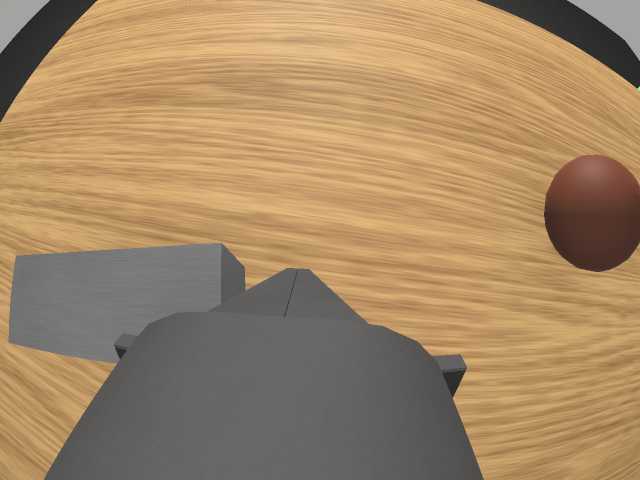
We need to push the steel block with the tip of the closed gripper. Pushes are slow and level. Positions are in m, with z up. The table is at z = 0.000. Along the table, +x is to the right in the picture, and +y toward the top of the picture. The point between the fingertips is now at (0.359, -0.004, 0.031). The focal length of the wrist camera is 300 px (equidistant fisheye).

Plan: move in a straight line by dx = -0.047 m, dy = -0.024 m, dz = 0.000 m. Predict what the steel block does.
It slides, and turns clockwise by about 20° (seen from above).

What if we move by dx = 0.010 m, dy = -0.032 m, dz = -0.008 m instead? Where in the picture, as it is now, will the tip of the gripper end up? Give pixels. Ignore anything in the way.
(323, 361)

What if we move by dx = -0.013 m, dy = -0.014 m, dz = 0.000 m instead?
(263, 316)

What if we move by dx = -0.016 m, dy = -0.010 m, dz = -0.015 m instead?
(262, 309)

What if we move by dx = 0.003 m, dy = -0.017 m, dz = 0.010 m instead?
(305, 324)

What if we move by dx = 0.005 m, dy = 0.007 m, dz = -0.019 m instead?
(311, 275)
